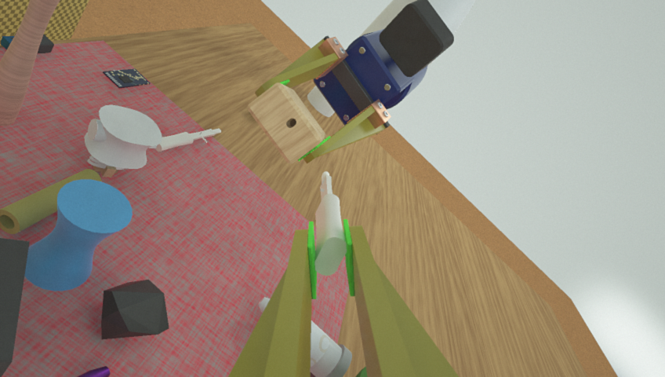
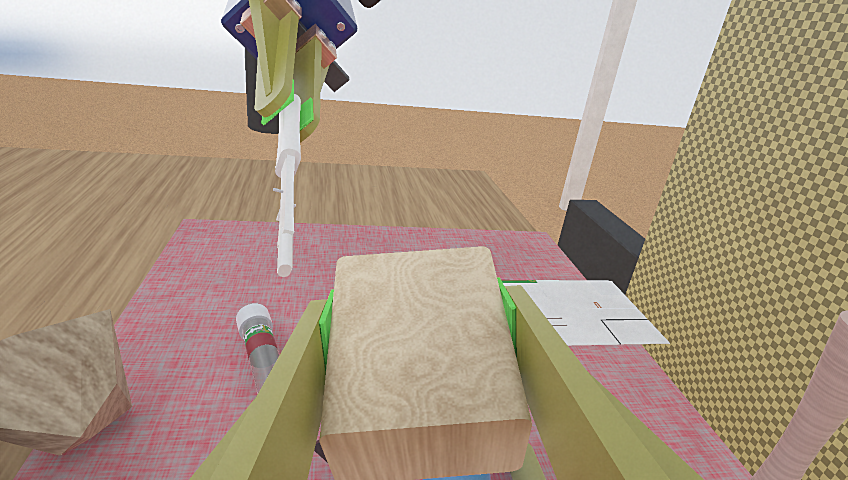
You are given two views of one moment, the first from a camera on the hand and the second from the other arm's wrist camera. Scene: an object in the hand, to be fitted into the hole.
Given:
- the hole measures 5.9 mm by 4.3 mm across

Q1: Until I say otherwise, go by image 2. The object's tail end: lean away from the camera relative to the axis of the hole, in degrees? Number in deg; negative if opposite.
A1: +1
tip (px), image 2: (284, 270)
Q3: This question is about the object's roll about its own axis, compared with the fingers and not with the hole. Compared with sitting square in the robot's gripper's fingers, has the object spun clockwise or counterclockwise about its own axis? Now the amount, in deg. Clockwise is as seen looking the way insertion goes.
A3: clockwise, 29 deg
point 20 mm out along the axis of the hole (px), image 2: (404, 220)
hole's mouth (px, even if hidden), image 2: (407, 268)
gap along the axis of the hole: 4.1 mm
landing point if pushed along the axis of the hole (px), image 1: (325, 174)
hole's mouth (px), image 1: (291, 123)
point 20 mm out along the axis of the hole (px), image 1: (285, 123)
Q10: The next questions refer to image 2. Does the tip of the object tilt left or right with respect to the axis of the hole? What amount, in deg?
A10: right, 7 deg
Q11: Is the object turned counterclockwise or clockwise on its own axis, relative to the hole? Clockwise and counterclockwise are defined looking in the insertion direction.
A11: counterclockwise
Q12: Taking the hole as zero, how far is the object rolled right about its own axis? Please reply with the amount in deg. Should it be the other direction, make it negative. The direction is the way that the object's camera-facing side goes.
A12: +28
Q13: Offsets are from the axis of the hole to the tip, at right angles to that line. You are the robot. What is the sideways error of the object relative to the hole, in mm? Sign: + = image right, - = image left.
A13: -32.5 mm
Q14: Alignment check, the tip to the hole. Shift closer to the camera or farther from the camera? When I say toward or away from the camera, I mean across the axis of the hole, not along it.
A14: closer
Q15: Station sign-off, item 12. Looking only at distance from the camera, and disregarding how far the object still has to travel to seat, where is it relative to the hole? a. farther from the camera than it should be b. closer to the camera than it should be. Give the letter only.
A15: a
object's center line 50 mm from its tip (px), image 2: (287, 169)
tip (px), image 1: (325, 175)
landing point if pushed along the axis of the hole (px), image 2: (282, 281)
